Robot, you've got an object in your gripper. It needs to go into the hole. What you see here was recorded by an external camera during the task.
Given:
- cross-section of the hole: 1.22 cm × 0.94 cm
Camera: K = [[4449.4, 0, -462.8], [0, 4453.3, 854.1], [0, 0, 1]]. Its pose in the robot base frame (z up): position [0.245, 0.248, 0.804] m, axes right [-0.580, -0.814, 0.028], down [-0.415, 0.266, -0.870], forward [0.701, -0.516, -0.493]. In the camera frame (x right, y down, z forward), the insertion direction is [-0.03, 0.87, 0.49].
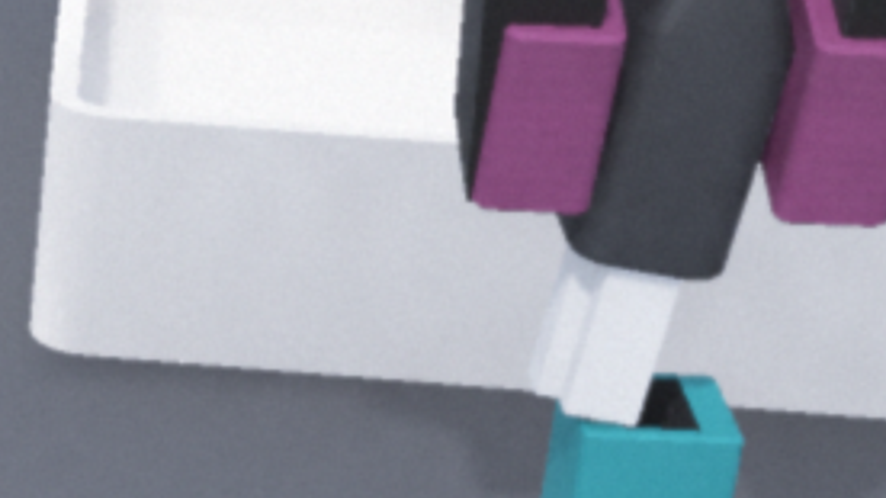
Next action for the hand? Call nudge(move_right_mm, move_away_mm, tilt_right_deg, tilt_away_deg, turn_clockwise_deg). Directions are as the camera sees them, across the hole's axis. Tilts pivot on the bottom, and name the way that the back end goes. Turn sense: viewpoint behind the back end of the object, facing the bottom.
nudge(5.6, 1.6, -8, -2, 0)
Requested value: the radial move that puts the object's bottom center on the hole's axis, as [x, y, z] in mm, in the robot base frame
[-3.4, -4.8, 0.0]
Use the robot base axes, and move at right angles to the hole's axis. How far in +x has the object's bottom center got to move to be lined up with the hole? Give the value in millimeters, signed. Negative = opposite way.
-3.4
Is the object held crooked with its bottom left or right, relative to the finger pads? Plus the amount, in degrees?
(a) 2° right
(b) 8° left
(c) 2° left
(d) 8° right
b
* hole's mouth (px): [651, 402]
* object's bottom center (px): [589, 395]
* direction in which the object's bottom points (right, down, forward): [-0.17, 0.85, 0.50]
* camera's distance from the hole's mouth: 42.6 cm
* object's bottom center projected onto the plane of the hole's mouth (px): [588, 401]
